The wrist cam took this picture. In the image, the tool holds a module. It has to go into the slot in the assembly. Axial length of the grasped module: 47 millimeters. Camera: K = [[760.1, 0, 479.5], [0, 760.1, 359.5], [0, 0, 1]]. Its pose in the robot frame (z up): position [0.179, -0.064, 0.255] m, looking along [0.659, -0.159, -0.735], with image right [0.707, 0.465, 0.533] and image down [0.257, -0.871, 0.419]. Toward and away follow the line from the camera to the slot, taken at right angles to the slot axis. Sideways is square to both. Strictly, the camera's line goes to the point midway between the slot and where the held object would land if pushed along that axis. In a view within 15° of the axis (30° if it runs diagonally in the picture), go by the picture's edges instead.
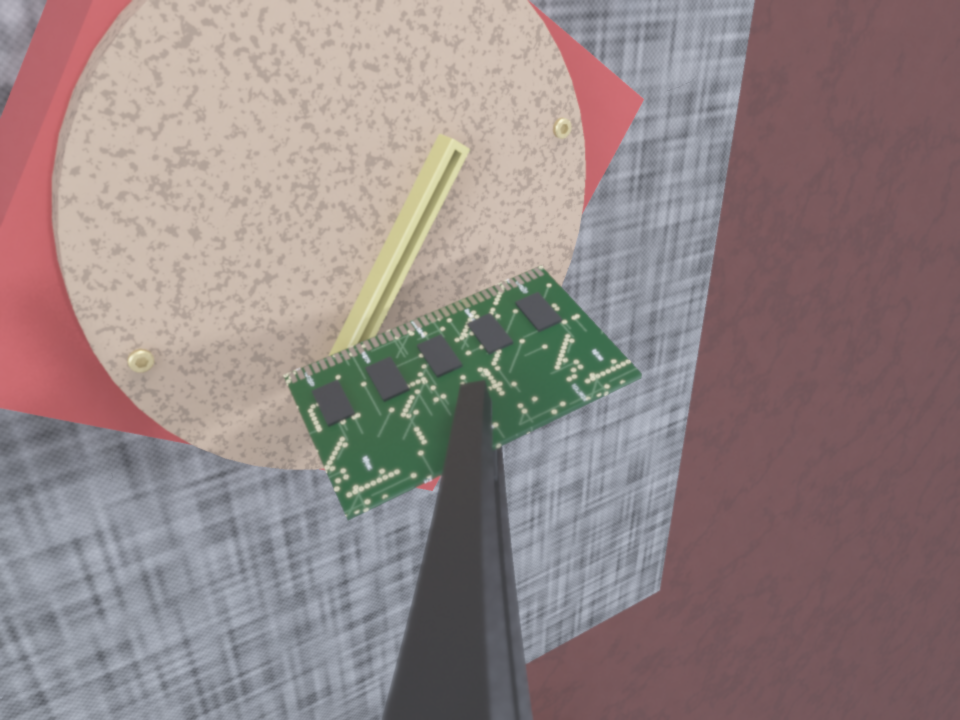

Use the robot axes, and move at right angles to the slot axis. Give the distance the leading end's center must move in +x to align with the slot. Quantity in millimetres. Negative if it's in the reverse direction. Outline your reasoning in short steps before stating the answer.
Move down in the image ≈ -4.5 mm, along [-0.23, -0.97, 0.00]
Move away from the camera ≈ -5.6 mm, along [0.97, -0.23, 0.00]
x: -4.5 × -0.23 + -5.6 × 0.97 = -4.4 mm
So: -4.4
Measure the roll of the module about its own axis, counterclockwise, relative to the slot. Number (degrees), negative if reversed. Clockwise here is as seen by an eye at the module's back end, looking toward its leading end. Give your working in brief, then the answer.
Across its leading end, its midline runs from [289, 374] to [536, 269]
Matched to the slot, that would run from [346, 418] to [497, 209]
So it's rolled about 42° clockwise
So: -42
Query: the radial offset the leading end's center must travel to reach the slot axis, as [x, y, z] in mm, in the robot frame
[-4.4, 5.7, 0.0]
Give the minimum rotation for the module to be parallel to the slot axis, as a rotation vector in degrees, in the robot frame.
[-13, -3, 0]
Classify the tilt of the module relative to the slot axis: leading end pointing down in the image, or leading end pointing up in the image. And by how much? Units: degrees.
Up, 12°
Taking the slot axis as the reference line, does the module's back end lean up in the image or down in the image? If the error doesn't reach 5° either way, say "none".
Down
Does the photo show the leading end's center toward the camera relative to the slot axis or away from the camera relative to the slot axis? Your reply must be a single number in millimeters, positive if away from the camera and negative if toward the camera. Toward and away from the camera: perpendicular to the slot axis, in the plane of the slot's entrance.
5.6
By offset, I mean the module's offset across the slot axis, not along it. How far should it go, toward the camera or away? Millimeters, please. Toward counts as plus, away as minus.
+5.6 mm
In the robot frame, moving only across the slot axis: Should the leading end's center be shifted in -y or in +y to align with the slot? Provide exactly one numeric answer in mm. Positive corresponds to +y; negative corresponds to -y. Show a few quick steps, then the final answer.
Move down in the image ≈ -4.5 mm, along [-0.23, -0.97, 0.00]
Move away from the camera ≈ -5.6 mm, along [0.97, -0.23, 0.00]
y: -4.5 × -0.97 + -5.6 × -0.23 = 5.7 mm
So: 5.7
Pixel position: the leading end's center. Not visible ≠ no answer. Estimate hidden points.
[418, 319]
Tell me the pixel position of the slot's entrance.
[393, 279]
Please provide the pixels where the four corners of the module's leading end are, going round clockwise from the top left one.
[288, 372], [535, 266], [536, 271], [290, 376]
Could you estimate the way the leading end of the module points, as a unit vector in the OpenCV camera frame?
[-0.45, -0.62, 0.64]
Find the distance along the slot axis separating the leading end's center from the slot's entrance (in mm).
11.9 mm
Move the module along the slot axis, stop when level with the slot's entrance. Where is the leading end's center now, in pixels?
[397, 303]
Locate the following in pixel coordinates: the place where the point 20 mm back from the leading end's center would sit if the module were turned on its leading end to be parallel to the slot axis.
[457, 351]
